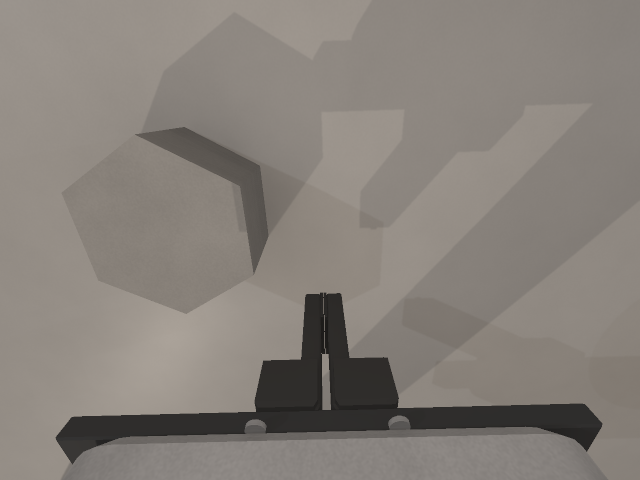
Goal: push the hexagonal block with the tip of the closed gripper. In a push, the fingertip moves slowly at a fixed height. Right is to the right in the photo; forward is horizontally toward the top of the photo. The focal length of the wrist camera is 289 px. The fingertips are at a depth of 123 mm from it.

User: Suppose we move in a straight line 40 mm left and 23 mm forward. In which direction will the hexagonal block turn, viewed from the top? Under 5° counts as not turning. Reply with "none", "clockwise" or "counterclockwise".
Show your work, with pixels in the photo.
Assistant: The push goes from [323, 310] to [222, 262].
In the photo, it goes mostly left.
The center of mass is at [185, 218]. Projected to the push's height, it's at [169, 232].
The push's line passes through the center of mass.
Pushing left, through the center of mass, slides it with almost no turn.
Answer: none

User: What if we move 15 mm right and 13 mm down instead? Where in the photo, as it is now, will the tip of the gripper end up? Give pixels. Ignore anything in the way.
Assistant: [356, 292]

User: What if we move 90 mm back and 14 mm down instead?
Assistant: [322, 415]
